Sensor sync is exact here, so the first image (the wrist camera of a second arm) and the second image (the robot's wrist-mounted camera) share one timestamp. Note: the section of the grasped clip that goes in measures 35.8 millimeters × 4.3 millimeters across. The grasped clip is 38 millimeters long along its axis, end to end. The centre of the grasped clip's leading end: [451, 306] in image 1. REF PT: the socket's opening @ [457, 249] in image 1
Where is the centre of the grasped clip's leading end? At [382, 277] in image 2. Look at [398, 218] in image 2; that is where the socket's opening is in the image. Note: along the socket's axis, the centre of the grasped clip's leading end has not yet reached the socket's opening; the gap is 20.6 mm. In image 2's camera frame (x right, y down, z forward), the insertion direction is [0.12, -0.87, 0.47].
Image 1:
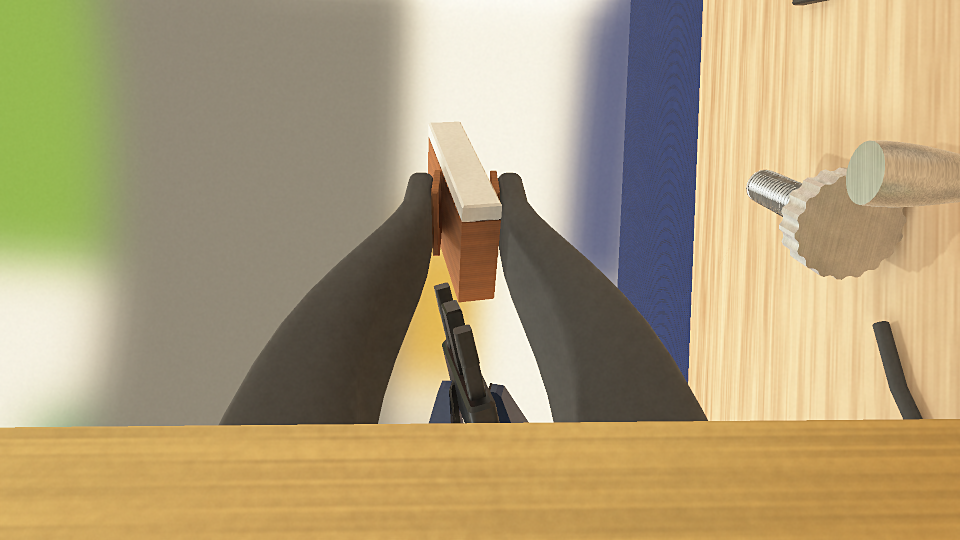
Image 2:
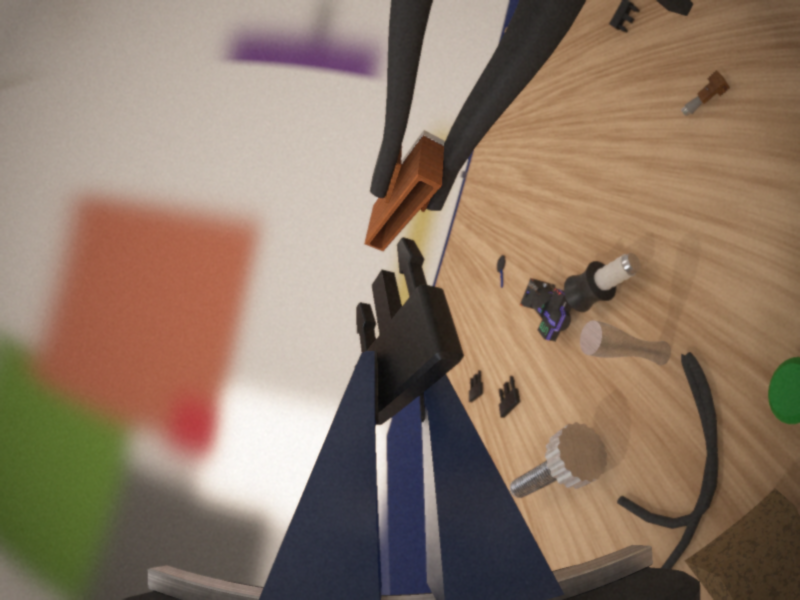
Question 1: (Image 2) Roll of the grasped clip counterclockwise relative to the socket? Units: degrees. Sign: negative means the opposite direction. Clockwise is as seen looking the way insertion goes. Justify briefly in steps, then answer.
Across its leading end, its midline runs from [376, 275] to [388, 278]
Matched to the socket, that would run from [376, 276] to [389, 278]
So it's rolled about 1° clockwise
=> -1
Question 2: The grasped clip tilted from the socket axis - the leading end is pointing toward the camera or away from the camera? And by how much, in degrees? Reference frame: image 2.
Away, 12 deg
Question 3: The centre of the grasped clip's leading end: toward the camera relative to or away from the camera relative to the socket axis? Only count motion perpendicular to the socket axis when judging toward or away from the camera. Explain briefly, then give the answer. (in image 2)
Image 2: leading end at [382, 277], socket at [398, 218]
Image 1: leading end at [451, 306], socket at [457, 249]
Let g be the gap along the axis, d the offset away from image 2's camera, and s the offset to the right in image 2
s ≈ -1.6 mm
In image 2 it looks 17.8 mm out along the axis: 0.75 g + 0.66 d + 0.01 s = 17.8
In image 1 it looks 14.8 mm out along the axis: 0.82 g - 0.57 d + 0.07 s = 14.8
Solving: g = 20.6 mm, d = 3.5 mm
=> Away
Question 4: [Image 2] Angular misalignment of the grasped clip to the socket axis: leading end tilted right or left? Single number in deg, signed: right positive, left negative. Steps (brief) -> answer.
Leading end at [382, 277]
30 mm back along its center line: [399, 367]
If it were straight, that would be at [366, 375]
The difference has a component of 31.4 px right
At about 3.98 px/mm, that's 31.4 / 3.98 = 7.9 mm
Its tail end leans asin(7.9 / 30) = 15° that way, so its leading end points left
=> -15
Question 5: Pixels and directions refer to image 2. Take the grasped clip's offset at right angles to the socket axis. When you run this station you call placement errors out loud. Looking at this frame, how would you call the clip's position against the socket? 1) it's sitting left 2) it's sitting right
1
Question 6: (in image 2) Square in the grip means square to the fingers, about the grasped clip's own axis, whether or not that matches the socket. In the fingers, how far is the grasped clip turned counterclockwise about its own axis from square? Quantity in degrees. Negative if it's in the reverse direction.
-26
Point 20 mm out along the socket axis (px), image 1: [455, 313]
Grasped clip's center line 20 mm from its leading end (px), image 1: [465, 370]
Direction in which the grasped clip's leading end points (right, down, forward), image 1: [-0.18, -0.91, -0.38]
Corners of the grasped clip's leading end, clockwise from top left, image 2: [401, 236], [415, 240], [367, 310], [355, 308]
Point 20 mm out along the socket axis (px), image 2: [389, 270]
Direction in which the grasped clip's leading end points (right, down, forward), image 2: [-0.17, -0.77, 0.61]
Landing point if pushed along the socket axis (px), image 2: [391, 225]
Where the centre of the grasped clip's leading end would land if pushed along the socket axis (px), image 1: [453, 240]
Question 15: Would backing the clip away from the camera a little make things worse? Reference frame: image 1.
Yes
